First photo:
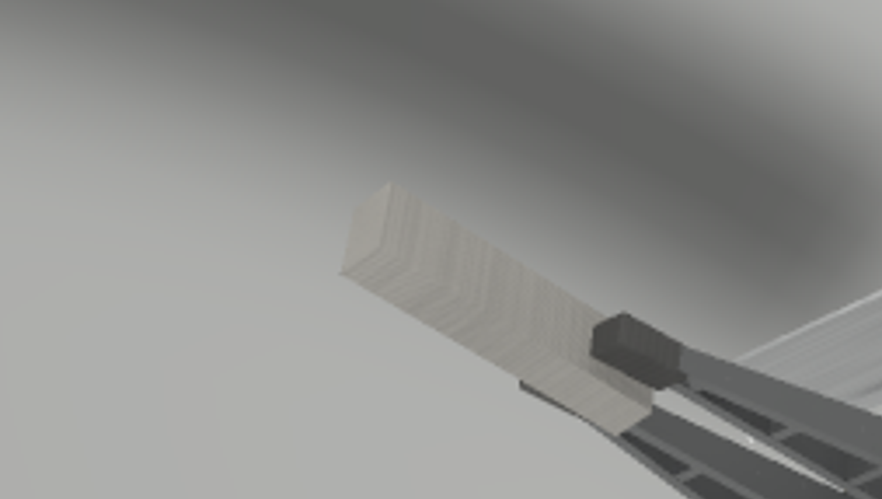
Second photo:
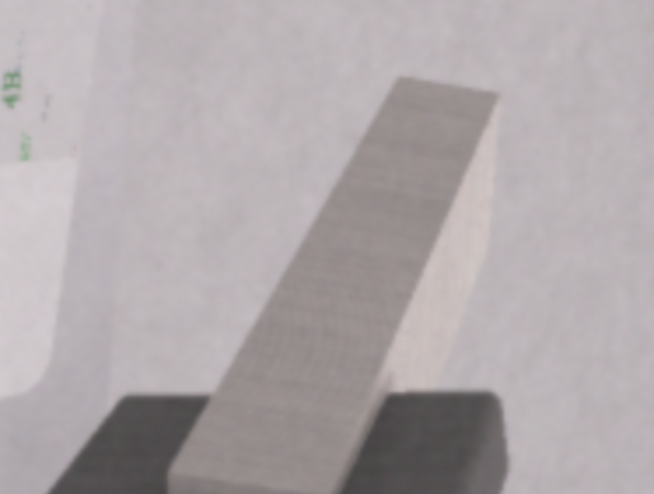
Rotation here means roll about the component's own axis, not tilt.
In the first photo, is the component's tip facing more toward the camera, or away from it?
Toward
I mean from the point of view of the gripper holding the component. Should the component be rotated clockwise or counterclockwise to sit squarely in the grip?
Counterclockwise
